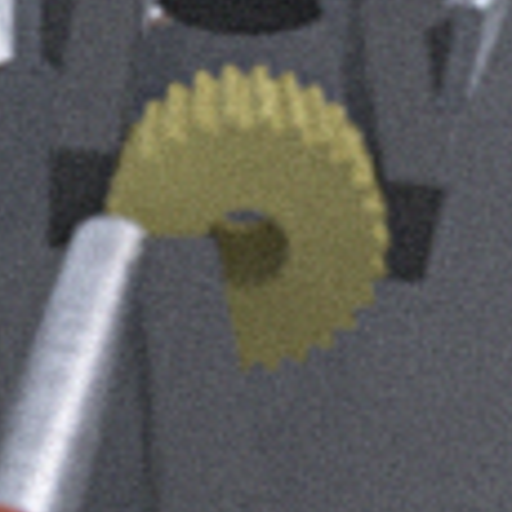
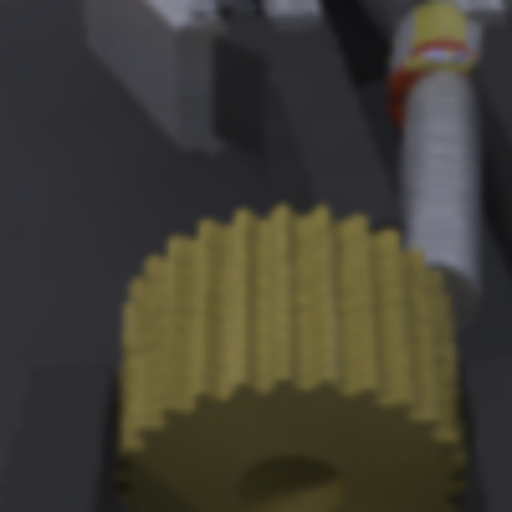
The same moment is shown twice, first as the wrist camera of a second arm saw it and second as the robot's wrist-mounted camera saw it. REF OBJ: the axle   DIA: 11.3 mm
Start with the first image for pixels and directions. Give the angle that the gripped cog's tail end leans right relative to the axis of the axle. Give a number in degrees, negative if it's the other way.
-5
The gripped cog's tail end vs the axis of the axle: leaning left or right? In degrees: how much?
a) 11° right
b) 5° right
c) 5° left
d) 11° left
c
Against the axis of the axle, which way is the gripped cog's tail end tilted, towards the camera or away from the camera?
Away
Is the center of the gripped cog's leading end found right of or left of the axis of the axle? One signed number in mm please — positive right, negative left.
16.8
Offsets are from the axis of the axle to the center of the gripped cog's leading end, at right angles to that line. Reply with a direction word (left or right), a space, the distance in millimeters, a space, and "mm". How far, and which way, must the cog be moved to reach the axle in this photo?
left 16.8 mm
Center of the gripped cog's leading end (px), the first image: (245,250)
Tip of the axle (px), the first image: (115,251)
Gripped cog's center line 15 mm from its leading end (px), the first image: (244,208)
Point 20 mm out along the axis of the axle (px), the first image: (144,169)
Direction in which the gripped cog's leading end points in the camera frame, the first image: [-0.11, 0.45, -0.88]
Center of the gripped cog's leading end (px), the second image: (288,320)
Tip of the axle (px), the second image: (433,302)
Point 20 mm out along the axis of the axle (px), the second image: (426,404)
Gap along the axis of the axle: 5.4 mm
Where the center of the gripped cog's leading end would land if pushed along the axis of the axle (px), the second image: (293,295)
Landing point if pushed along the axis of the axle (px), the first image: (240,274)
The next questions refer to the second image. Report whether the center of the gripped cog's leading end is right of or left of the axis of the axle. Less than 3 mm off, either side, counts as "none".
Left
